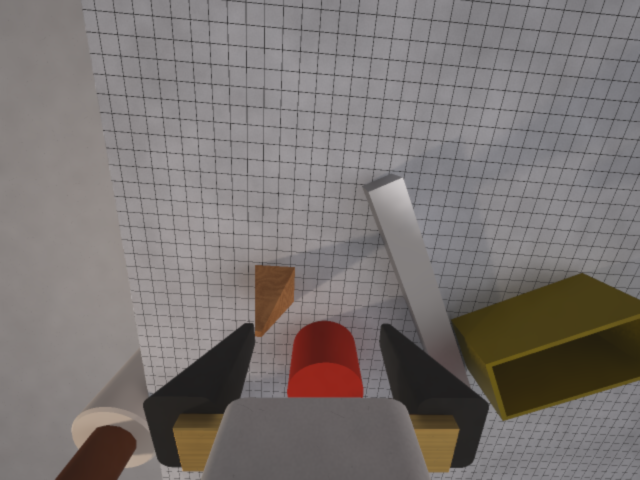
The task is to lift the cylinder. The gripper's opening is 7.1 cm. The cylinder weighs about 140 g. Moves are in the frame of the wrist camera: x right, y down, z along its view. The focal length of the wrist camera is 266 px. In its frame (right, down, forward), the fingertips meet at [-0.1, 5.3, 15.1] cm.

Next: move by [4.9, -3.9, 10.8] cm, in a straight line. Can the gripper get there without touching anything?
No.

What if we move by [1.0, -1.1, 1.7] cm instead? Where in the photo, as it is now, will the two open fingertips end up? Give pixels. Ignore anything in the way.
[277, 306] and [390, 307]

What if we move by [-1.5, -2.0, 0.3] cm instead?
[230, 296] and [353, 297]

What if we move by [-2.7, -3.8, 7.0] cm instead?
[243, 257] and [328, 258]

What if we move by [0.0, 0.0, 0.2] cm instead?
[255, 331] and [379, 332]

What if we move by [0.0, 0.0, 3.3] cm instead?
[266, 316] and [369, 316]

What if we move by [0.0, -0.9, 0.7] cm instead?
[257, 313] and [377, 314]

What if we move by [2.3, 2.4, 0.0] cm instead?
[295, 374] and [420, 375]
